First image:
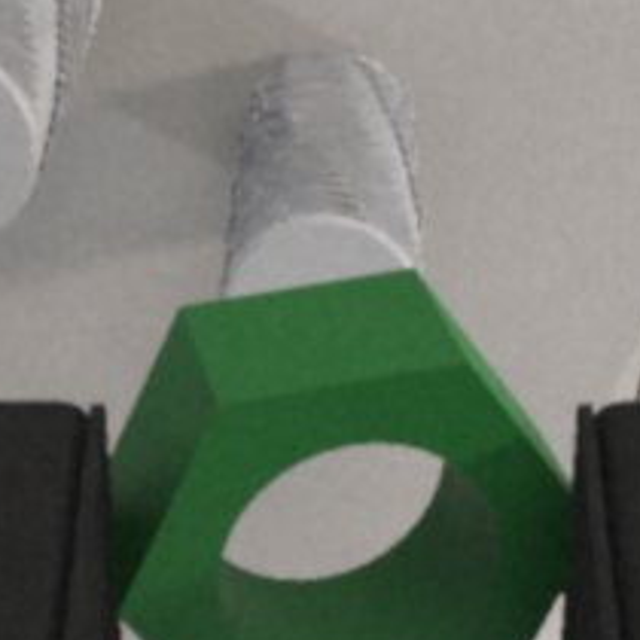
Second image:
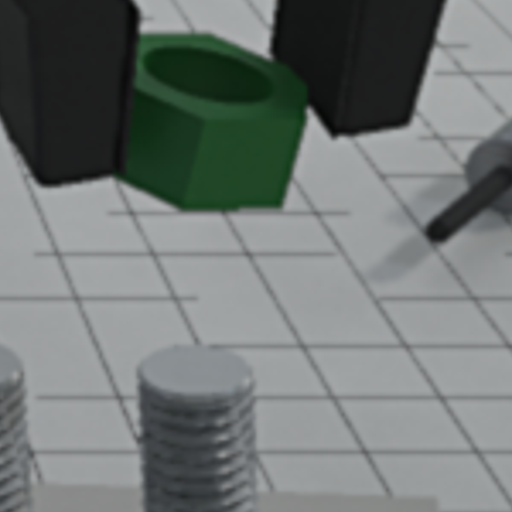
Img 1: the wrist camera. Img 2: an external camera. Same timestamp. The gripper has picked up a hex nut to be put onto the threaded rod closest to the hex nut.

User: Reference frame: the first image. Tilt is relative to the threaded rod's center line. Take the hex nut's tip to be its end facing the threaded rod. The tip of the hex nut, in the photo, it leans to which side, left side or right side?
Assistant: left

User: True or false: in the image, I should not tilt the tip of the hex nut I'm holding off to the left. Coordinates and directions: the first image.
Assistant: True

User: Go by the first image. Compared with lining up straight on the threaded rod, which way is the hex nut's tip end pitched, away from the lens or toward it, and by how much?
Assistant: Toward the lens, 7°
